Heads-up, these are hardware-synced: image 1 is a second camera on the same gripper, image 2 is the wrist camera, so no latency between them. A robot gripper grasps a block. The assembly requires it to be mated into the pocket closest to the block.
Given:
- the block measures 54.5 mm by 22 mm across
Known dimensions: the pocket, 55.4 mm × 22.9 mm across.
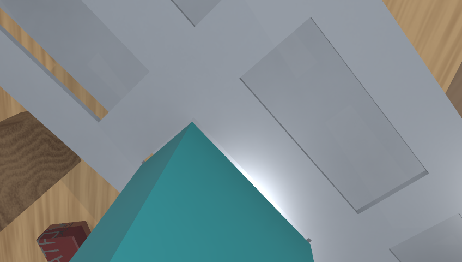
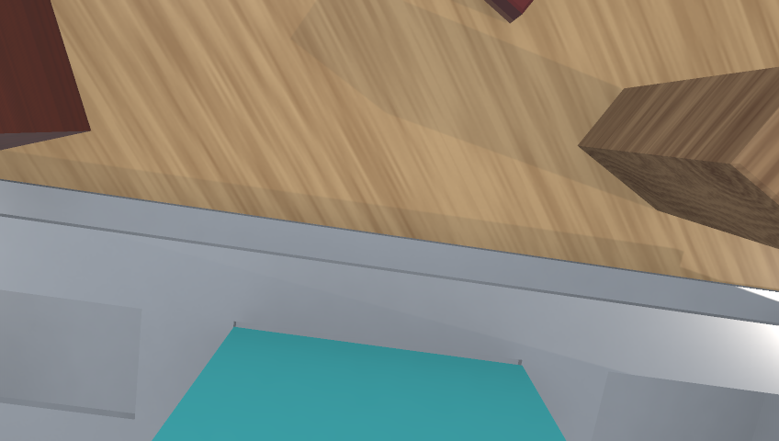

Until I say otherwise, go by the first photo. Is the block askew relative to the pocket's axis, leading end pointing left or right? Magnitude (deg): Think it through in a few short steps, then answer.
Leading end at (228, 205)
20 mm back along its center line: (220, 253)
If it were straight, that would be at (220, 253)
The difference has a component of 0.0 px left
At about 3.98 px/mm, that's 0.0 / 3.98 = 0.0 mm
Its back end leans asin(0.0 / 20) = 0° that way
Final answer: 0°
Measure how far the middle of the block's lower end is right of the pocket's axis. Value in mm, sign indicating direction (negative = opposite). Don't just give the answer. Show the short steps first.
Leading end at (228, 205), pocket at (228, 202)
Gap along the axis ≈ 1.2 mm
Pushed straight in, it lands at (228, 202)
Its miss has a component of 0.3 px left
Scale that way ≈ 3.17 px/mm
Offset = 0.3 / 3.17 = 0.1 mm
Final answer: -0.1
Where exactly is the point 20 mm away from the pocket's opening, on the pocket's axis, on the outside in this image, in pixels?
(221, 250)
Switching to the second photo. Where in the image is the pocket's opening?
(371, 395)
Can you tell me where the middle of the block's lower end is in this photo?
(371, 398)
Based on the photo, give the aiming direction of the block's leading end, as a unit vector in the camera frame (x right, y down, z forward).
[-0.02, -0.19, 0.98]
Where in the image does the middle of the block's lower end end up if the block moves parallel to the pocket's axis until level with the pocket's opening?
(371, 395)
